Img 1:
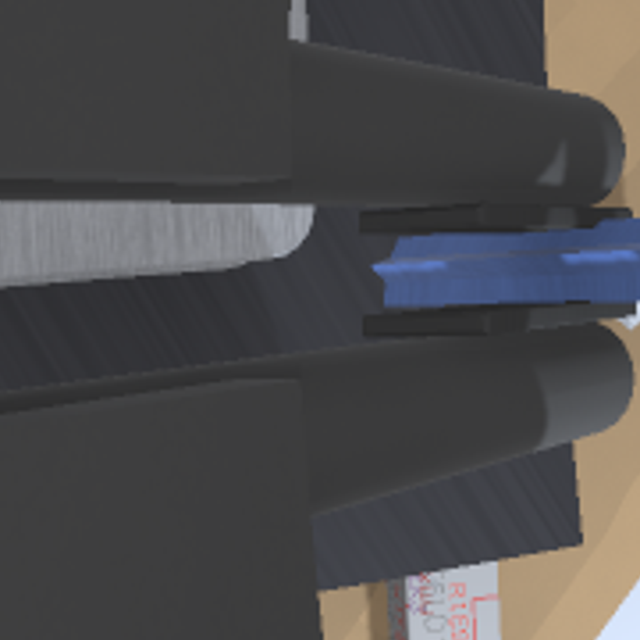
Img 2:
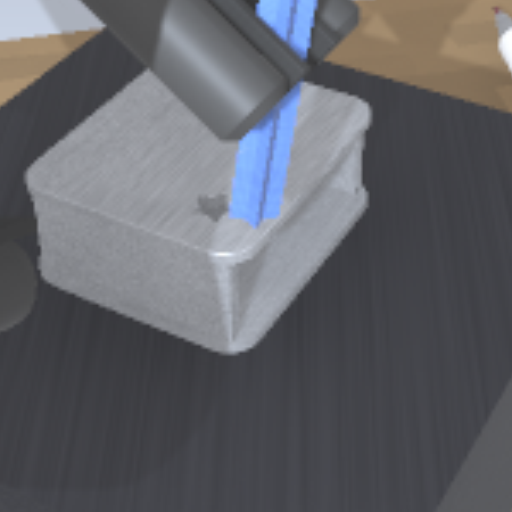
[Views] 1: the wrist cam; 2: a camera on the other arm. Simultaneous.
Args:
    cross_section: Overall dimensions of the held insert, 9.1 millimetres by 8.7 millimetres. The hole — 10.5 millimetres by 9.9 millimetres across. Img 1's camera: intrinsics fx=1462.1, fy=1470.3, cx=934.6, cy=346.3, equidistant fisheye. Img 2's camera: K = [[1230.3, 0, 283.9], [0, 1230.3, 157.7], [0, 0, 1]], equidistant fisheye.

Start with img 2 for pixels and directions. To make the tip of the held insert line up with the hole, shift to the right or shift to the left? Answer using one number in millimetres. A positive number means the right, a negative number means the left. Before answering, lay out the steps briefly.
Tip at x=253, y=211, hole at x=214, y=206
Gap along the axis ≈ 17.7 mm
Pushed straight in, it lands at x=254, y=284
Its miss has a component of 37.9 px to the right
Scale that way ≈ 4.99 px/mm
Offset = 37.9 / 4.99 = 7.6 mm
Answer: -7.6
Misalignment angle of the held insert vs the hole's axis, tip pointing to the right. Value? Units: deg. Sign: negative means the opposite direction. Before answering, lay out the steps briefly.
Tip at x=253, y=211
30 mm back along its center line: x=272, y=83
If it were straight, that would be at x=250, y=71
The difference has a component of 21.4 px to the right
At about 5.93 px/mm, that's 21.4 / 5.93 = 3.6 mm
Its tail end leans asin(3.6 / 30) = 7° that way, so its tip points to the left
Answer: -7
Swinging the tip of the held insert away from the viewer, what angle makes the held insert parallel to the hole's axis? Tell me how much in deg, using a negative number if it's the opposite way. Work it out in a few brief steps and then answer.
If it were straight, the held insert would be seen about 52° from end-on
It's seen about 46° from end-on
Its tail end leans 52 - 46 = 6° toward the viewer, so its tip points away from the viewer
Answer: -6
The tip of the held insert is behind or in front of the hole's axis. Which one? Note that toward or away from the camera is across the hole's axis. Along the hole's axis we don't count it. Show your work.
Img 2: tip at x=253, y=211, hole at x=214, y=206
Img 1: tip at x=401, y=274, hole at x=220, y=164
Let g be the gap along the axis, d the offset away from img 2's camera, and s the offset to the right in img 2
s ≈ 7.6 mm
In img 2 it looks -1.3 mm out along the axis: 0.79 g + 0.61 d - 0.01 s = -1.3
In img 1 it looks 23.7 mm across the axis (down is positive): -0.99 d - 0.14 s = 23.7
Solving: g = 17.8 mm, d = -25.0 mm
Answer: in front
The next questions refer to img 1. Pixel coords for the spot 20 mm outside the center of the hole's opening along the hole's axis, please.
x=256, y=145
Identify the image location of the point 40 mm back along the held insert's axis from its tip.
x=580, y=266
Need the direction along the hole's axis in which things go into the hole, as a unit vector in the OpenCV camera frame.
[-0.66, 0.00, 0.75]
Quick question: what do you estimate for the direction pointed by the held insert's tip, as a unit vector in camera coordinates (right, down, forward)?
[-0.78, -0.01, 0.63]
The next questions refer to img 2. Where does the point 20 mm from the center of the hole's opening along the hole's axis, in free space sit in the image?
x=210, y=126
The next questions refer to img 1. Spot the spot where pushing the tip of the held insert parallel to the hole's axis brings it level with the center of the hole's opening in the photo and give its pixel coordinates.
x=358, y=280
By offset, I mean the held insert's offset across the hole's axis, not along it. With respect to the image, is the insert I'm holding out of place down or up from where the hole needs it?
down
